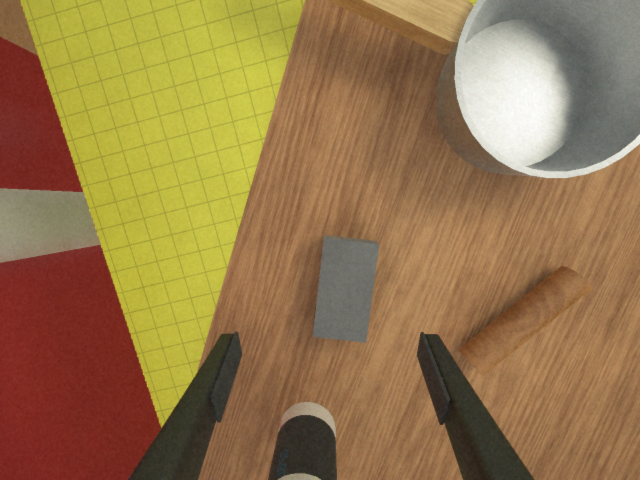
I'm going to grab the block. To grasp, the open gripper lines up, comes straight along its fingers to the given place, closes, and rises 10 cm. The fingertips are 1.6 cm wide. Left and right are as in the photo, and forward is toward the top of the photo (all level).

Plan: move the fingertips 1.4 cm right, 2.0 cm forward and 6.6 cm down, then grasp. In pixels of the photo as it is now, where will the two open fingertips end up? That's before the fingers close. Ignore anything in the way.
(284, 273) and (411, 273)

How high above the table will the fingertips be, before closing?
1.5 cm

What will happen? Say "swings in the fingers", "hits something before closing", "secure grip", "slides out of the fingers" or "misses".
secure grip

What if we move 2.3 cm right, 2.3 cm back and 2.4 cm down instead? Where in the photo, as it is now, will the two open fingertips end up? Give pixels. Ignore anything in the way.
(292, 361) and (445, 362)

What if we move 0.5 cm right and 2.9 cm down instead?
(262, 321) and (412, 321)
